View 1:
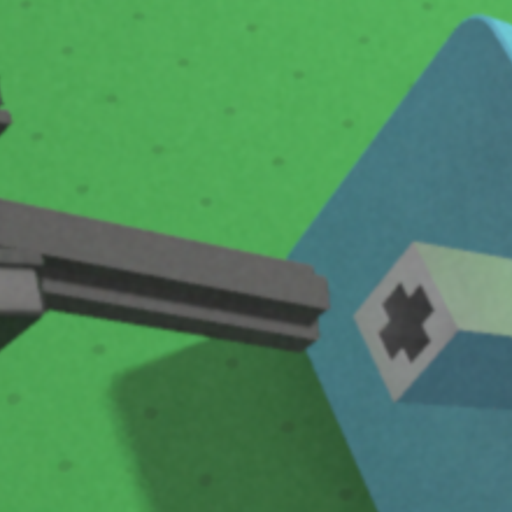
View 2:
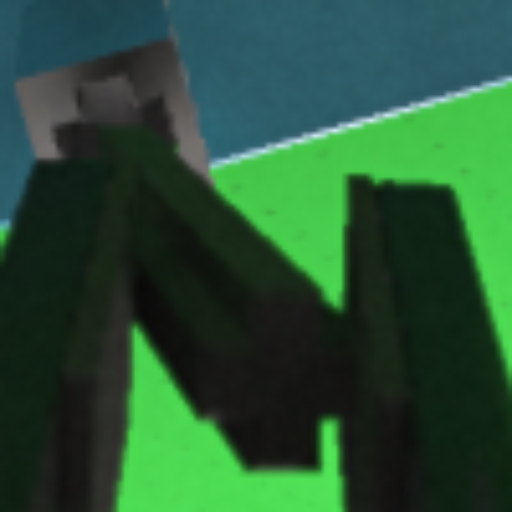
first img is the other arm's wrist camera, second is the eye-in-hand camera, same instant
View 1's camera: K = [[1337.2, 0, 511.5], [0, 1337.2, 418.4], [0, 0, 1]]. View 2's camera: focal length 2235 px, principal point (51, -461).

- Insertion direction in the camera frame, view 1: [0.70, 0.04, 0.72]
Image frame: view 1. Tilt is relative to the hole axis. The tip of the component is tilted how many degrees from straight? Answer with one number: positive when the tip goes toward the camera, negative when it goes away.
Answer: +8°
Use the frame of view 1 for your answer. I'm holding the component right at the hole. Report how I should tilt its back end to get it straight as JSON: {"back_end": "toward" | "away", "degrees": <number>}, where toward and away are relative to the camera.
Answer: {"back_end": "toward", "degrees": 8}
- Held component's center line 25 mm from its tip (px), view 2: (181, 258)
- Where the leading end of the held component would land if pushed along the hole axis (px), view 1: (404, 321)
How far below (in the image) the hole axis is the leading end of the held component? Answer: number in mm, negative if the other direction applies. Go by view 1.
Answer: -0.1
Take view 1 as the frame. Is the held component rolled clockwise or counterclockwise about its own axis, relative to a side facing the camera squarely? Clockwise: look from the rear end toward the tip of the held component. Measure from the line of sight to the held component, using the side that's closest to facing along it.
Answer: Counterclockwise
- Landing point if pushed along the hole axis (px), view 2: (116, 139)
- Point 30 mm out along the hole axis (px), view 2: (125, 260)
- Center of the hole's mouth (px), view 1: (403, 322)
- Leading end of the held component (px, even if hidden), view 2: (119, 184)
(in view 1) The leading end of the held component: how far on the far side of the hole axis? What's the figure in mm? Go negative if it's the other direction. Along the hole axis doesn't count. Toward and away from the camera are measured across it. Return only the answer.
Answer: -0.1
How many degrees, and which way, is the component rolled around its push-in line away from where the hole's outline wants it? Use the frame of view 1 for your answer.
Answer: 18° clockwise.
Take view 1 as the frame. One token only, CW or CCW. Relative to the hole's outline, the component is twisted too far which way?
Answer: CW
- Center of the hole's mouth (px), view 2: (115, 138)
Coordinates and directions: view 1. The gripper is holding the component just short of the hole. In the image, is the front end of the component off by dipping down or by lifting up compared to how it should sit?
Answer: down
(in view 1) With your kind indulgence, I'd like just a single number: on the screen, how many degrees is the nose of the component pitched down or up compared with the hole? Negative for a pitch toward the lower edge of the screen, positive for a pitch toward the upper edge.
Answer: -3°
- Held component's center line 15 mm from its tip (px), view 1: (171, 283)
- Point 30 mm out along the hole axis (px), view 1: (156, 292)
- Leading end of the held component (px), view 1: (310, 310)
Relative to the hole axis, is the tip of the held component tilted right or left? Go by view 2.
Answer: Left
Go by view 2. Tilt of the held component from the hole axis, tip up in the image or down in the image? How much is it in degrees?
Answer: 6° down
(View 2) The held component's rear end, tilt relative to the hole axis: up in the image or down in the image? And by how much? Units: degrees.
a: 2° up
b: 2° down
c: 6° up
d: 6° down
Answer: c
